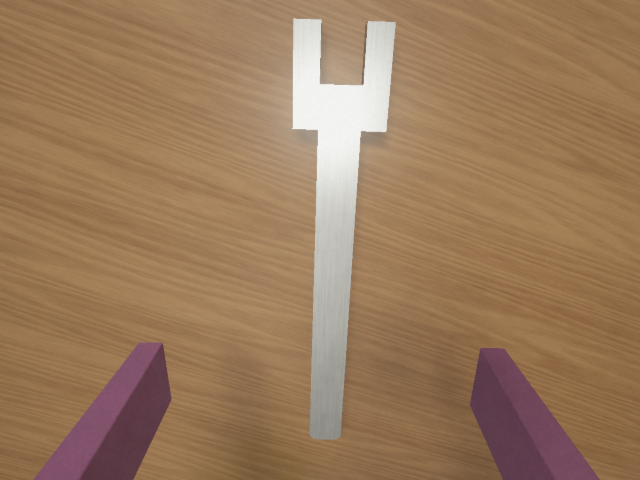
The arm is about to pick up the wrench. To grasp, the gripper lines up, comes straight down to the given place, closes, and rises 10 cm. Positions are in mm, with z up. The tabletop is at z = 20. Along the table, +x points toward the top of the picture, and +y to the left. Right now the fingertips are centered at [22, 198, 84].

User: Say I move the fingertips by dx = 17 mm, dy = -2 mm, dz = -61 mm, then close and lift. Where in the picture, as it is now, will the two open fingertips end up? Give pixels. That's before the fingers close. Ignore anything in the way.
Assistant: [218, 246] and [437, 249]

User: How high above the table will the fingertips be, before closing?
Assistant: 3 mm

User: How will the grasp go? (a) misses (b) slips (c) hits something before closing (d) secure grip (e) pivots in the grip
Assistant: d

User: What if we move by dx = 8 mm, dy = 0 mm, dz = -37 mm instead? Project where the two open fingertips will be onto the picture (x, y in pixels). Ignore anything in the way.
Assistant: [199, 292] and [444, 296]
